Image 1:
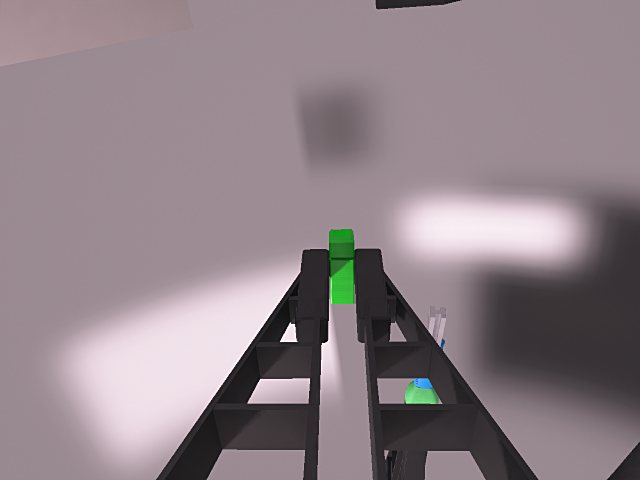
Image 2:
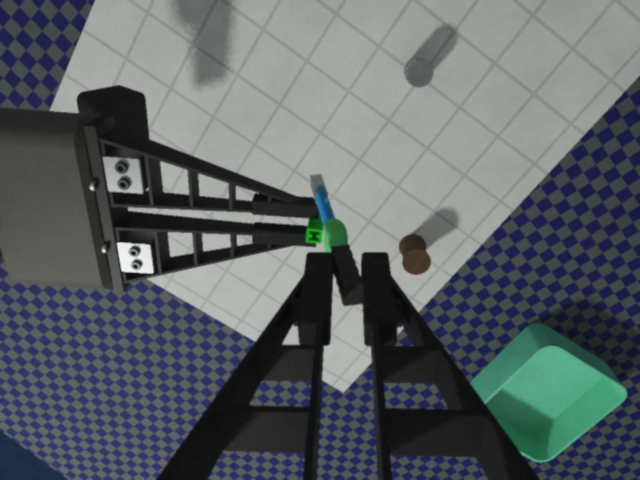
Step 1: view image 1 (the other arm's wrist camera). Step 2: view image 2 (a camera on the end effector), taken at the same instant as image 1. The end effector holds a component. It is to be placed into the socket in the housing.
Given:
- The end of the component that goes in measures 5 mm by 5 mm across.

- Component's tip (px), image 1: [438, 311]
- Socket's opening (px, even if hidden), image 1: [342, 297]
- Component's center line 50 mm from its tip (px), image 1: [422, 393]
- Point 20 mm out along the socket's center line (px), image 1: [343, 343]
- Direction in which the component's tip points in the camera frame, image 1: [-0.04, -0.75, -0.66]
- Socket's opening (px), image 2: [314, 236]
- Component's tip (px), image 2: [315, 179]
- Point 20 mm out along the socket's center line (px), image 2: [310, 258]
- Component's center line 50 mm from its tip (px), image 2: [334, 237]
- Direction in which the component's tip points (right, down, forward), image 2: [-0.14, -0.51, 0.85]
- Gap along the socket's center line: 0.0058 m
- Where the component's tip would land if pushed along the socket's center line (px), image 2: [316, 174]
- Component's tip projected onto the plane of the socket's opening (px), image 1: [439, 297]

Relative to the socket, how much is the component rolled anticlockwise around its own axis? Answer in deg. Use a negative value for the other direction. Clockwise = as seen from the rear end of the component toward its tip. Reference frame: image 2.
6.7

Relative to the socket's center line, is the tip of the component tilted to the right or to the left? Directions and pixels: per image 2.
Left

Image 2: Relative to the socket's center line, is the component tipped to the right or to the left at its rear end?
Right

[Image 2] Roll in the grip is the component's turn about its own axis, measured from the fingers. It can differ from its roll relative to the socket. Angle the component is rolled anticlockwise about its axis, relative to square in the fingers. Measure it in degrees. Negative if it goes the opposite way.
0.0

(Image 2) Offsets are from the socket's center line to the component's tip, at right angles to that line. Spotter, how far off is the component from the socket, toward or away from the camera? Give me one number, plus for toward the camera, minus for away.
+31.5 mm

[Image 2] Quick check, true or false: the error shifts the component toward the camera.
True
